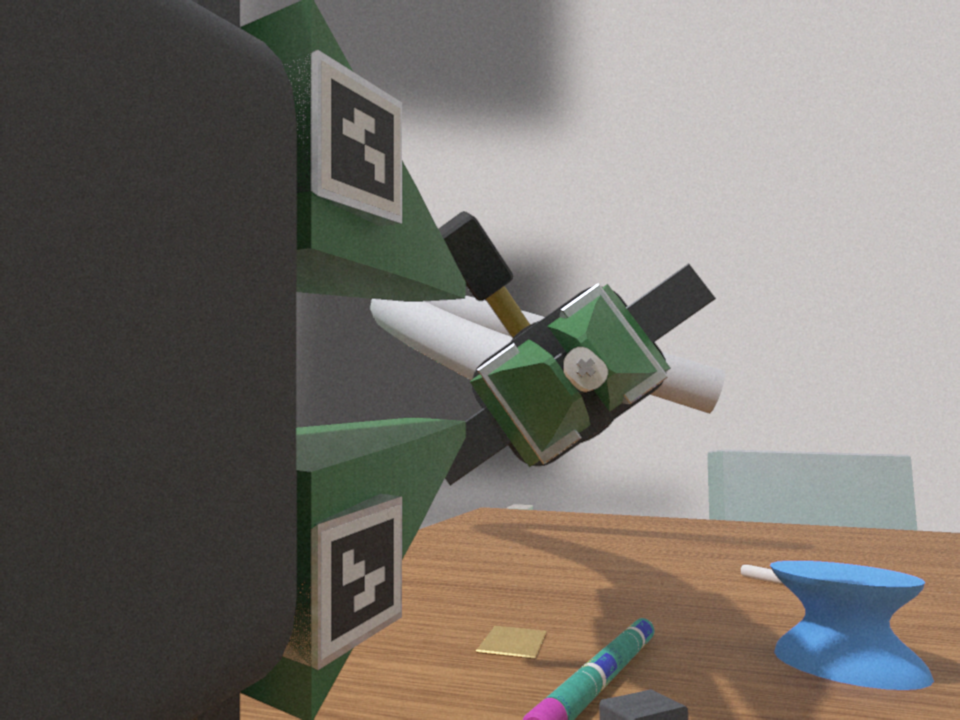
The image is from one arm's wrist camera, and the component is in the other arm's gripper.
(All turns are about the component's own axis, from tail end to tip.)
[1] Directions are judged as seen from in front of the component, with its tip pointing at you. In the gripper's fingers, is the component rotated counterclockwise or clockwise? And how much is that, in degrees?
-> Counterclockwise, 12°
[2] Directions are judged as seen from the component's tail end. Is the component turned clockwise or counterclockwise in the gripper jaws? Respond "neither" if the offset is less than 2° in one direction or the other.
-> Clockwise
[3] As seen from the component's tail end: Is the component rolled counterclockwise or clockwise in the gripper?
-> Clockwise
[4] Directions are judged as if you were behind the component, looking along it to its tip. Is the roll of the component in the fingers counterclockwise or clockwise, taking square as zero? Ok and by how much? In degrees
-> Clockwise, 12°
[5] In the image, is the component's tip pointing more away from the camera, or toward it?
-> Toward
